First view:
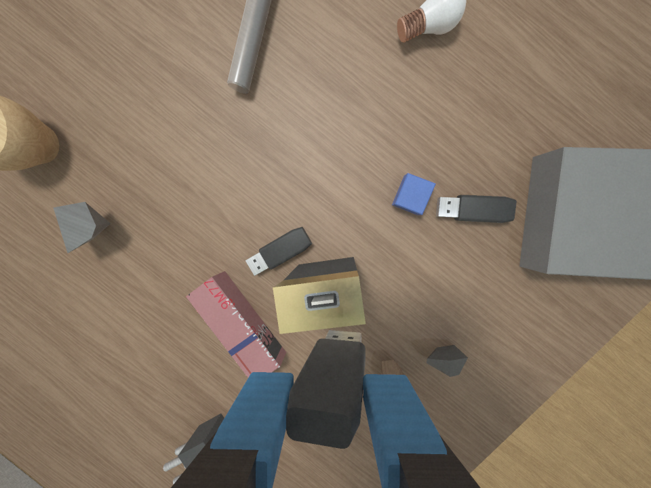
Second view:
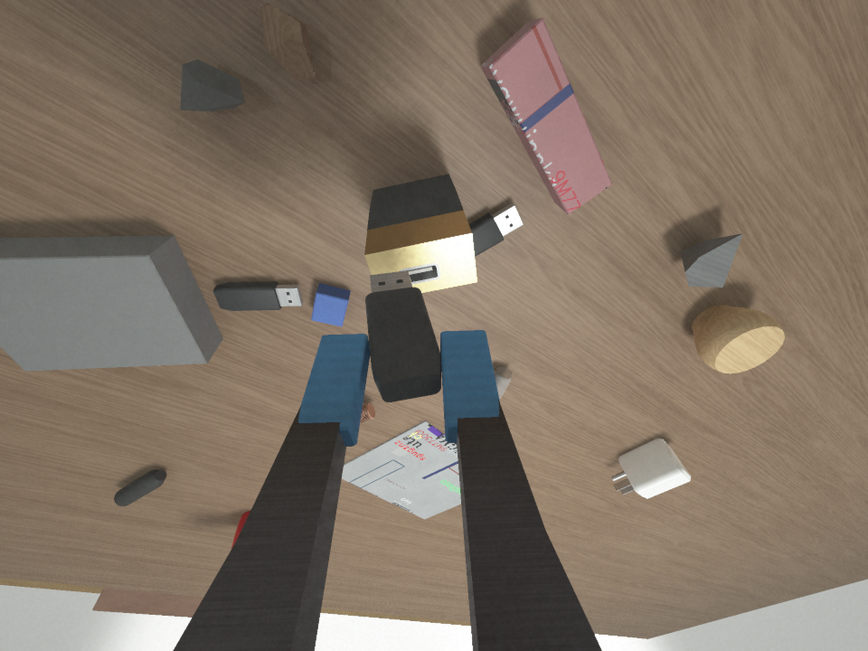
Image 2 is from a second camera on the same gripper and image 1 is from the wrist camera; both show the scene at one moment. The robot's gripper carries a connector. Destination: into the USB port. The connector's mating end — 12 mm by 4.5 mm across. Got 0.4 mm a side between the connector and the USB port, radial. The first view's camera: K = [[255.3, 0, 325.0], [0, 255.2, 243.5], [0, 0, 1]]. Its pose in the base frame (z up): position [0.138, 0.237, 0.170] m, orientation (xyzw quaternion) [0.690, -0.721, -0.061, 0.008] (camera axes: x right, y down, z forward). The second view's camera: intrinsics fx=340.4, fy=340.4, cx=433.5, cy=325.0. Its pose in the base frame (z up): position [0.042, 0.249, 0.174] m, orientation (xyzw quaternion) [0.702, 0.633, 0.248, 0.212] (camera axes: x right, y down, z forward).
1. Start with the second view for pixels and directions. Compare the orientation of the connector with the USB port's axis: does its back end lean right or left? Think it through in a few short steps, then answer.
Tip at [389, 278]
30 mm back along its center line: [402, 343]
If it were straight, that would be at [389, 347]
The difference has a component of 13.8 px right
At about 4.07 px/mm, that's 13.8 / 4.07 = 3.4 mm
Its back end leans asin(3.4 / 30) = 7° that way, so its tip points left
So: Right
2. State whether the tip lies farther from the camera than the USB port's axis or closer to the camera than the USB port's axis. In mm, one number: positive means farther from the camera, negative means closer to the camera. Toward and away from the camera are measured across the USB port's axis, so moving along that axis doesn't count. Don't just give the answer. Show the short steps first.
The second view: tip at [389, 278], USB port at [420, 274]
The first view: tip at [344, 337], USB port at [321, 300]
Let g be the gap along the axis, d the offset away from the second view's camera, and s the offset to the right in the second view
s ≈ -10.3 mm
In the second view it looks 0.3 mm out along the axis: 0.55 g + 0.83 d + 0.06 s = 0.3
In the first view it looks 9.0 mm out along the axis: 0.26 g - 0.91 d + 0.32 s = 9.0
Solving: g = 15.4 mm, d = -9.1 mm
So: -9.1
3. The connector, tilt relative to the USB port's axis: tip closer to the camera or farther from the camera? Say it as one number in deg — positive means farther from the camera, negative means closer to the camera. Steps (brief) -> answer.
Tip at [389, 278]
30 mm back along its center line: [402, 343]
If it were straight, that would be at [389, 347]
The difference has a component of 2.0 px closer to the camera
At about 2.86 px/mm, that's 2.0 / 2.86 = 0.7 mm
Its back end leans asin(0.7 / 30) = 1° that way, so its tip points farther from the camera
So: +1
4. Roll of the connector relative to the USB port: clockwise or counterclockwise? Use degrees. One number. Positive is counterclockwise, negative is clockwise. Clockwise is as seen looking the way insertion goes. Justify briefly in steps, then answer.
Across its tip, its midline runs from [370, 281] to [408, 276]
Matched to the USB port, that would run from [370, 283] to [408, 273]
So it's rolled about 9° clockwise
So: -9
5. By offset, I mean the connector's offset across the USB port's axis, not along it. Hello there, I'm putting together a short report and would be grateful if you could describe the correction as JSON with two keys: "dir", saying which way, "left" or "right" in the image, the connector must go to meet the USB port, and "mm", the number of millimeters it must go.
{"dir": "right", "mm": 10.3}
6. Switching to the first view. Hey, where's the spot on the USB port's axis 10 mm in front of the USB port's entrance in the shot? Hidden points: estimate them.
[319, 307]
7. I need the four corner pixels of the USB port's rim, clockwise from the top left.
[306, 296], [335, 292], [337, 305], [308, 308]
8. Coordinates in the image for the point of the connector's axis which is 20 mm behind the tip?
[336, 364]
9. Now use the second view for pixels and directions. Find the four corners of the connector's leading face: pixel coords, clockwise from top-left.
[369, 274], [408, 269], [409, 282], [371, 287]
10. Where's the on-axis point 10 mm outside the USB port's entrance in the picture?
[421, 290]
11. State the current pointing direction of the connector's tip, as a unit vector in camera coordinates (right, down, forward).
[-0.20, -0.64, 0.74]
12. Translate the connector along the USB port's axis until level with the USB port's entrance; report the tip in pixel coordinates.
[389, 253]
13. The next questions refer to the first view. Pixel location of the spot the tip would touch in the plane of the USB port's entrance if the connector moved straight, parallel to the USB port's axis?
[345, 323]
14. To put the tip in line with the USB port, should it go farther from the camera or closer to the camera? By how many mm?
7.6 mm closer
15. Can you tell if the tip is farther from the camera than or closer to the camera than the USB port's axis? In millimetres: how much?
7.6 mm farther
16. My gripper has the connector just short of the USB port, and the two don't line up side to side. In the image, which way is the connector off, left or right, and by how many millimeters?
Right, 11.4 mm
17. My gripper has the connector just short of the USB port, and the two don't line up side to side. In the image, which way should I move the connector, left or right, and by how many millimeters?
Left, 11.4 mm
